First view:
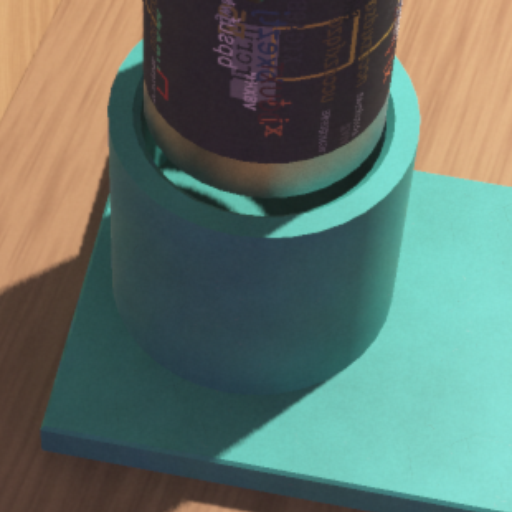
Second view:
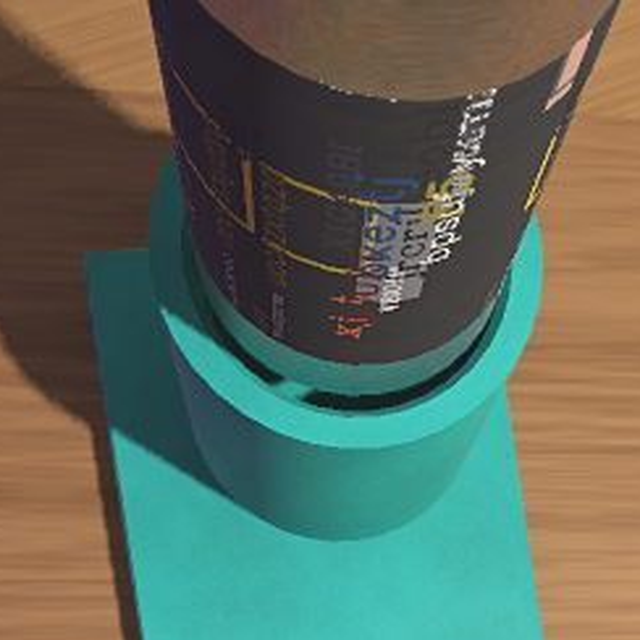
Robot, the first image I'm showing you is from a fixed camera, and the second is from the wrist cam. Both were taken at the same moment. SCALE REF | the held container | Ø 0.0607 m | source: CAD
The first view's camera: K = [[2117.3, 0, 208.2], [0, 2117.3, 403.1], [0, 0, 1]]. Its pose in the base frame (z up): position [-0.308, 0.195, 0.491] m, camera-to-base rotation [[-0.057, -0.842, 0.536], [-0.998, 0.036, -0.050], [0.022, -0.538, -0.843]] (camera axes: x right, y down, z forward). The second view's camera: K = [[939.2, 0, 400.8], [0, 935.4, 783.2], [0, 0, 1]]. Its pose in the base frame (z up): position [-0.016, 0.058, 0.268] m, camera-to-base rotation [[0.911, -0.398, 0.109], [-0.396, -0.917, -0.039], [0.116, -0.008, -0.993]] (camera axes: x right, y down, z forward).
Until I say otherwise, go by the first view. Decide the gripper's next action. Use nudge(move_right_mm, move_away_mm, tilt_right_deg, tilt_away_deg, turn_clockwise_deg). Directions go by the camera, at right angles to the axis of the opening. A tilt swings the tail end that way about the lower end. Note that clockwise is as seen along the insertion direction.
nudge(0.0, 0.0, 0, 0, 0)
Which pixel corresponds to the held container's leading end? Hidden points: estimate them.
(264, 107)
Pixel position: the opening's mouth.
(264, 112)
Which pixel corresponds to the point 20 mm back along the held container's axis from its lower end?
(268, 52)
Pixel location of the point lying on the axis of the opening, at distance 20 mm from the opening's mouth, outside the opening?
(267, 59)
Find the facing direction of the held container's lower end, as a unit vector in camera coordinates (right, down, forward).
[-0.02, 0.54, 0.84]
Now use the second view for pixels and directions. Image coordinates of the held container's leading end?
(350, 246)
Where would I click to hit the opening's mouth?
(350, 252)
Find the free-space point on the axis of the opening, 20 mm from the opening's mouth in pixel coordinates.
(357, 188)
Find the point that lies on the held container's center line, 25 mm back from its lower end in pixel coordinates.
(359, 161)
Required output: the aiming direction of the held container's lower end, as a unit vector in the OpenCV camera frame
[-0.11, 0.01, 0.99]
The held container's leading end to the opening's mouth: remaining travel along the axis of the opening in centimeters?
0.22 cm
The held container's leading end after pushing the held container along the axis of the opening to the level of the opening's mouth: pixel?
(350, 253)
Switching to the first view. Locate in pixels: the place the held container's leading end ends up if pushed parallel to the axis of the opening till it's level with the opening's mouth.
(264, 112)
